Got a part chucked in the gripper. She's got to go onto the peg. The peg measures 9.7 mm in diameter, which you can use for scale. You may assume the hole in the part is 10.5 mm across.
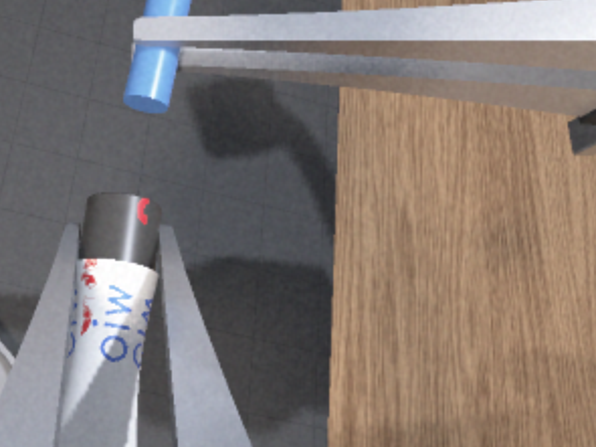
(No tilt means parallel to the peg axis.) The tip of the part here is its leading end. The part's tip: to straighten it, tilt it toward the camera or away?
Toward, by 4.9°.
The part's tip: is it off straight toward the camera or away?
Away, by 4.9°.
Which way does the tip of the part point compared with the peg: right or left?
Left
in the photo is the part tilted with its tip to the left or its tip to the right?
left
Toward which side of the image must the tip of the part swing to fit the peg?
Right
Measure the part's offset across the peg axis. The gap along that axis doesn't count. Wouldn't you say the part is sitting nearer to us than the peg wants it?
No
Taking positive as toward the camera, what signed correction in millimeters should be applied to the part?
+11.8 mm
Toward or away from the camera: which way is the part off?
Away from the camera
